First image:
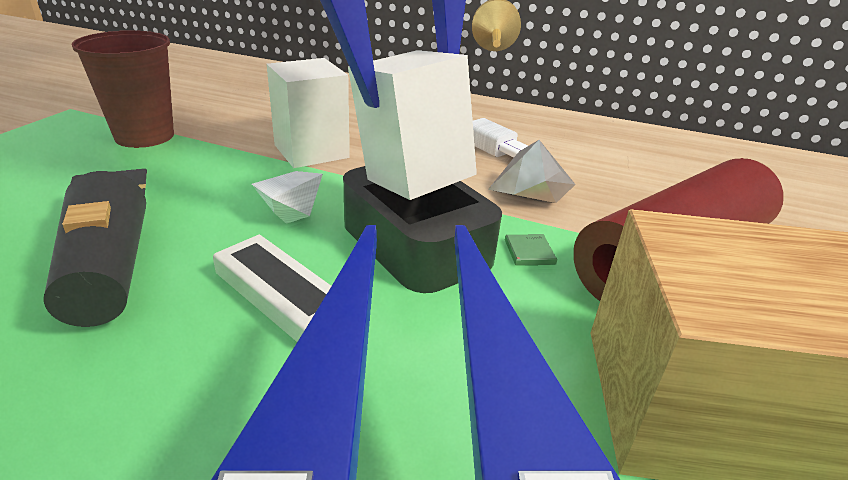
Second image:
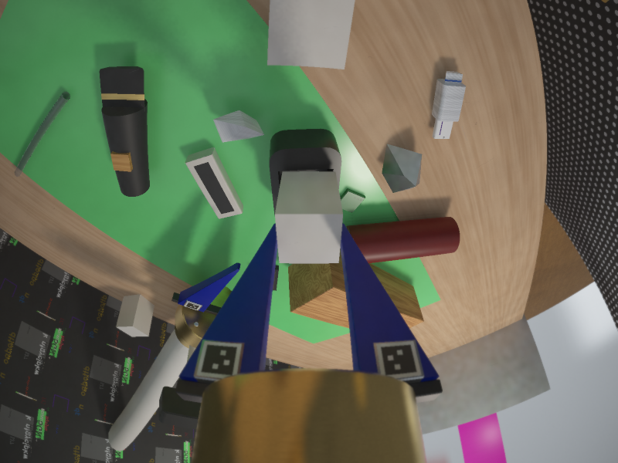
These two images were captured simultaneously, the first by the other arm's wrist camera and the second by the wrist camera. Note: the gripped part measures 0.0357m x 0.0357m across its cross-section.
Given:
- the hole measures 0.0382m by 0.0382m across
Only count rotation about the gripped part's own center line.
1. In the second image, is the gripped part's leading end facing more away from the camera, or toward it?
away
